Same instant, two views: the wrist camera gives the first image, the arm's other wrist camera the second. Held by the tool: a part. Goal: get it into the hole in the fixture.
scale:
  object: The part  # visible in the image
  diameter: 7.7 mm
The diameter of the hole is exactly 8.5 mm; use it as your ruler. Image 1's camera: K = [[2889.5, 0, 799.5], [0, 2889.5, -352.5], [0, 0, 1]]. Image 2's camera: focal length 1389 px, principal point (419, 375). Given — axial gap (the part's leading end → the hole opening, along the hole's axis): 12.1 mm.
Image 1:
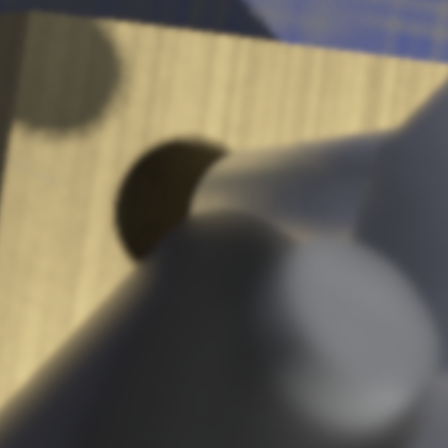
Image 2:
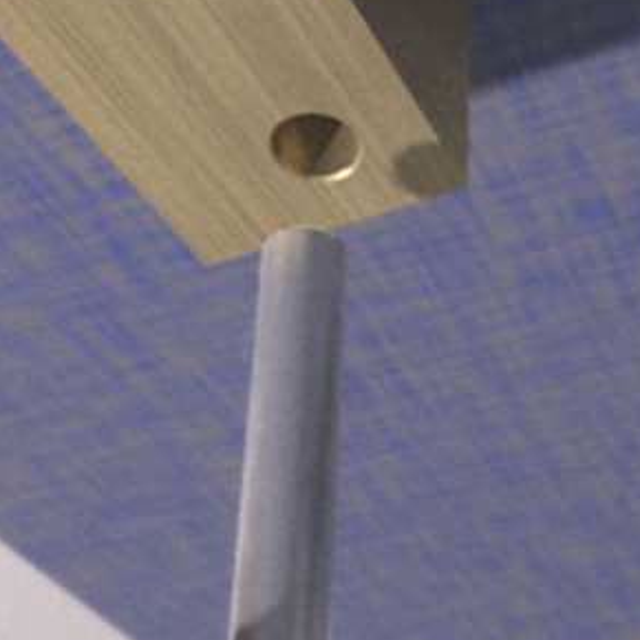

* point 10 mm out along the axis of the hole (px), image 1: (238, 215)
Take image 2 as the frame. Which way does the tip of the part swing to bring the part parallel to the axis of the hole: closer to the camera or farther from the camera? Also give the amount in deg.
farther, 4°
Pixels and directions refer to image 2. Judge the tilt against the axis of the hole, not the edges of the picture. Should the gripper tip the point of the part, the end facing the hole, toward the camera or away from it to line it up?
Away from it
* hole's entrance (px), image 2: (315, 148)
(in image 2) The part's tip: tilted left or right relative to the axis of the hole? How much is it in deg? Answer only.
left, 1°
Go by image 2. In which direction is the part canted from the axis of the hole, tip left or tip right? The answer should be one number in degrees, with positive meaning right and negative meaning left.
-1
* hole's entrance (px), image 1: (185, 208)
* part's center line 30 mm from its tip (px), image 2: (286, 551)
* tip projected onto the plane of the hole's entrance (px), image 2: (315, 148)
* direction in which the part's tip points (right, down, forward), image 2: [0.01, -0.85, 0.53]
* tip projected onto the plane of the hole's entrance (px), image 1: (185, 209)
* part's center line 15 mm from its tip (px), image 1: (350, 207)
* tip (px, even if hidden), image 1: (250, 217)
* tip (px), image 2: (306, 244)
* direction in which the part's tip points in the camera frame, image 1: [-0.51, 0.20, 0.84]
